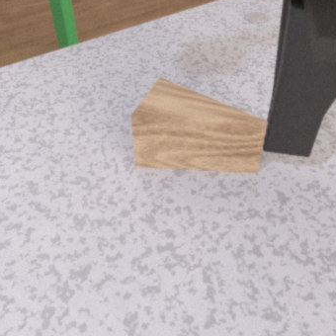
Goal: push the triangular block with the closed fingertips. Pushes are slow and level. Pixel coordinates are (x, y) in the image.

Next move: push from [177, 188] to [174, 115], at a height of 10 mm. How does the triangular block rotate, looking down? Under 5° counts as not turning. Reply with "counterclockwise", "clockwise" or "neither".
clockwise
